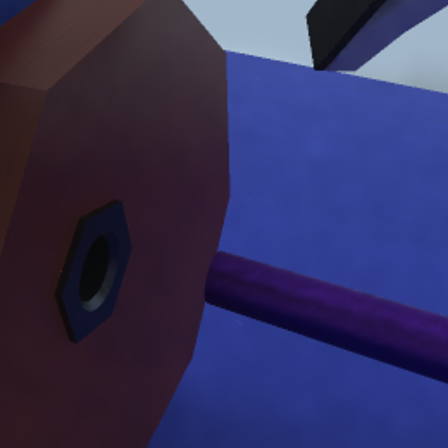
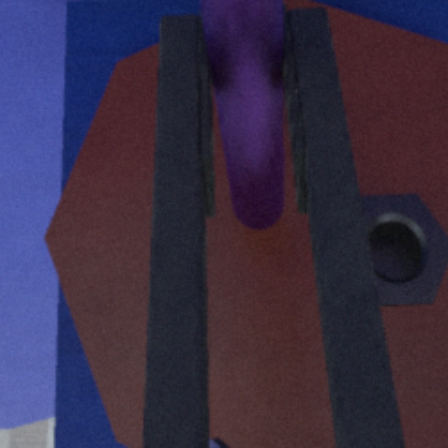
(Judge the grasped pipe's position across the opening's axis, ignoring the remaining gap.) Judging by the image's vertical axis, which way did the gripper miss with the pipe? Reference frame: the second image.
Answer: Up
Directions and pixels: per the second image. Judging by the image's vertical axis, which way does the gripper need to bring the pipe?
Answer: Down
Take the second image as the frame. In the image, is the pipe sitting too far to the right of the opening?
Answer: No
